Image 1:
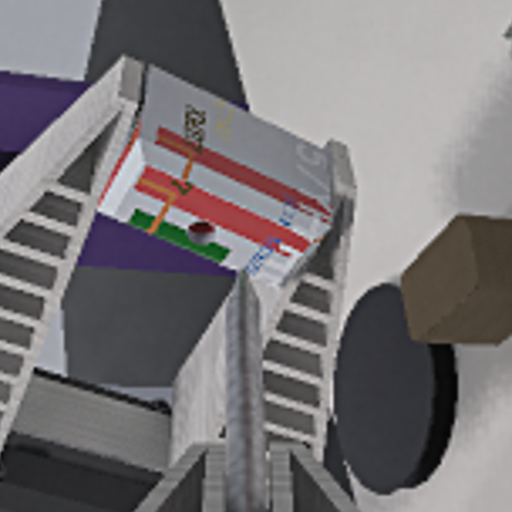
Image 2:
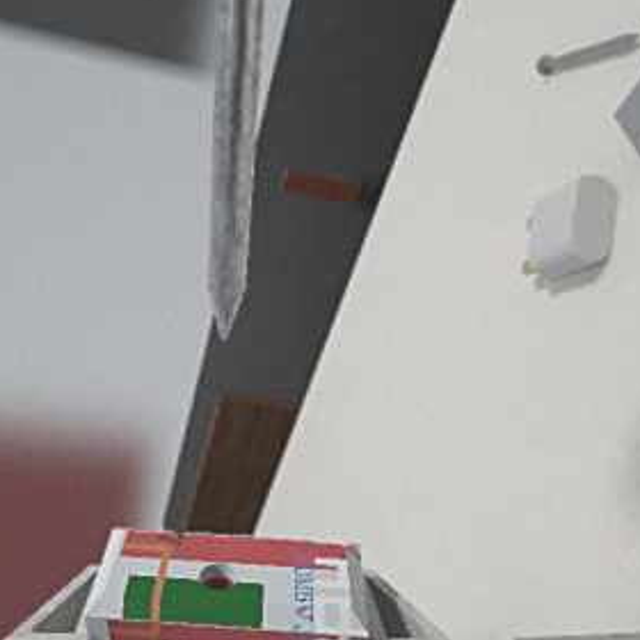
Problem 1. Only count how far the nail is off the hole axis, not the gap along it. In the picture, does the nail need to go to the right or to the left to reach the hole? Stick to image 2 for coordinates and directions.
It needs to go to the left.
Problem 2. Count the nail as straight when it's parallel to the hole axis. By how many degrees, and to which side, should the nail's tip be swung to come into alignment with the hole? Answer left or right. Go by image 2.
3 degrees, right
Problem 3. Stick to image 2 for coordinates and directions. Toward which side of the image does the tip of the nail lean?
Left
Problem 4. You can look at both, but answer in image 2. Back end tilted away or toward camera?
toward
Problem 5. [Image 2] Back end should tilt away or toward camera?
away
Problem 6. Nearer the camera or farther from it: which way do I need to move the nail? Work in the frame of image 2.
Nearer the camera.
